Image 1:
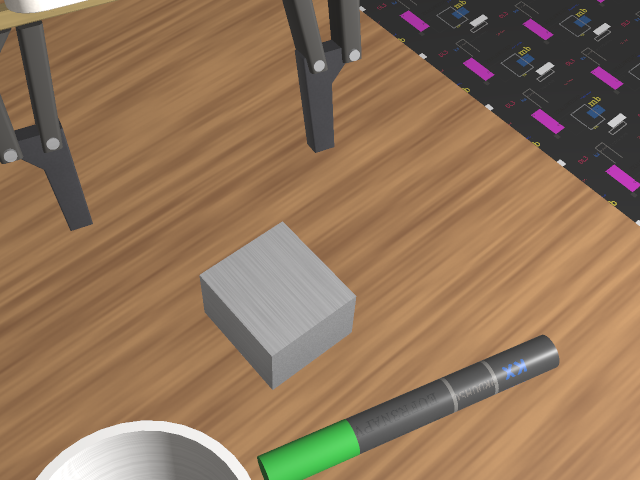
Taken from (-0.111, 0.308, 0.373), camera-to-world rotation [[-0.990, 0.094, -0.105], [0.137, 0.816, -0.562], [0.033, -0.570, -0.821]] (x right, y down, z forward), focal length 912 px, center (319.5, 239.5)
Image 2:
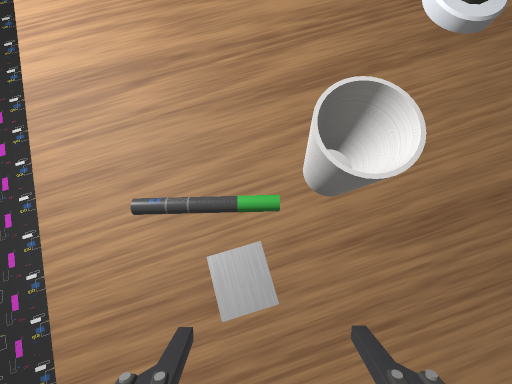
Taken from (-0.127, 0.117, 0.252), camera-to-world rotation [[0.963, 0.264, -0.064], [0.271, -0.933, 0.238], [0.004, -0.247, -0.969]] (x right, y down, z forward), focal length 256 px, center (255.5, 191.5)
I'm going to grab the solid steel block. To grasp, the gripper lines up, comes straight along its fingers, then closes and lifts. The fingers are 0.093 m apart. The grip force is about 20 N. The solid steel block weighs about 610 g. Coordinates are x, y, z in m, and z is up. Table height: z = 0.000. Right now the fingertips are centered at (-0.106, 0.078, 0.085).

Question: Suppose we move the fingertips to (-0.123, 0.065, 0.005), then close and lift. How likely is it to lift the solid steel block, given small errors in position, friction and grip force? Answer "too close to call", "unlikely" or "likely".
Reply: unlikely

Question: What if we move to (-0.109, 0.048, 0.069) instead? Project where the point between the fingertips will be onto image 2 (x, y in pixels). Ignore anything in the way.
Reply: (253, 375)

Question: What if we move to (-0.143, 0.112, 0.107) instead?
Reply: (224, 257)

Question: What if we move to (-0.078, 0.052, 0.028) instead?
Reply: (293, 358)

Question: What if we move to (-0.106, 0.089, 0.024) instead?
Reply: (271, 297)

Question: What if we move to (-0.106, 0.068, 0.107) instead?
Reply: (270, 367)

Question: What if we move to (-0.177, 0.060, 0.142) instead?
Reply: (86, 369)
